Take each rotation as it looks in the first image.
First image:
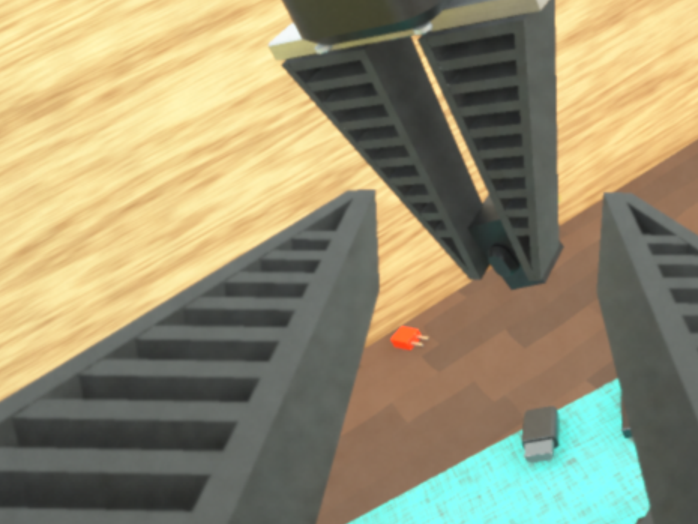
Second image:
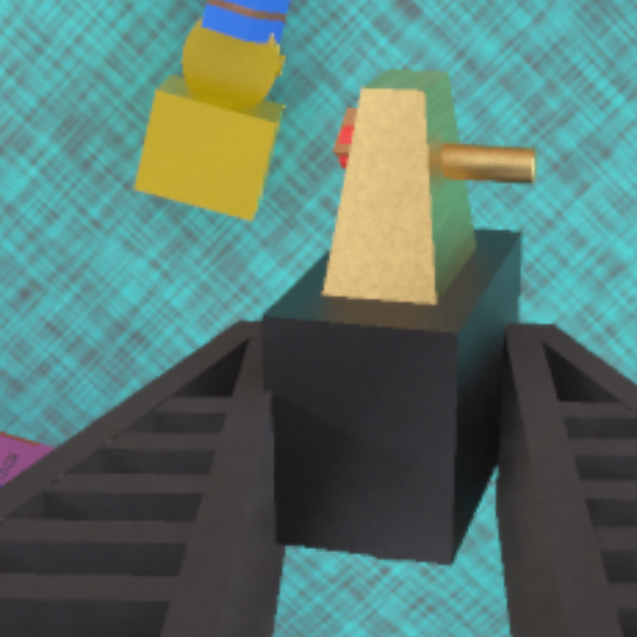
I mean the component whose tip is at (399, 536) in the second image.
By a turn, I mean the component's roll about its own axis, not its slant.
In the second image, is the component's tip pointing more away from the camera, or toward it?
away

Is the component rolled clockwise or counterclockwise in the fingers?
counterclockwise
